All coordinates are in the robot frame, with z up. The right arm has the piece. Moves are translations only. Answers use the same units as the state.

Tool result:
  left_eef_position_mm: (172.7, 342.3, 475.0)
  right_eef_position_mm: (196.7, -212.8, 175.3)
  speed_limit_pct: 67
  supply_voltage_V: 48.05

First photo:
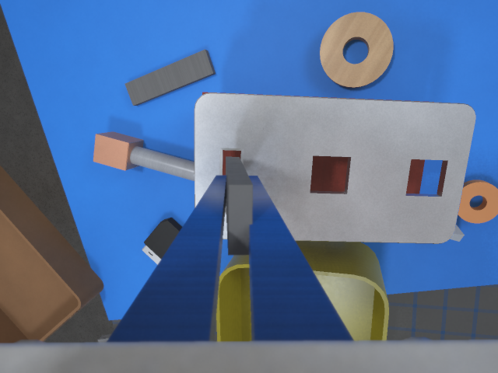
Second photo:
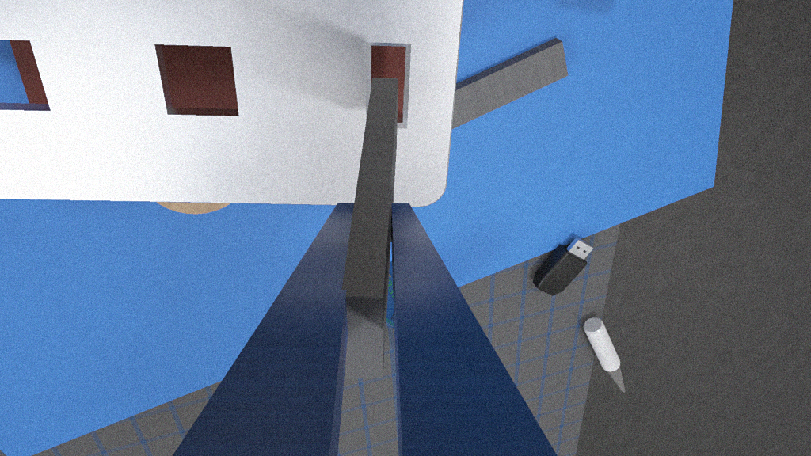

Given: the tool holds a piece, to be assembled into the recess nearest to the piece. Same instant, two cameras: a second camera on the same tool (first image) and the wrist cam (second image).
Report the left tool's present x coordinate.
172.7 mm
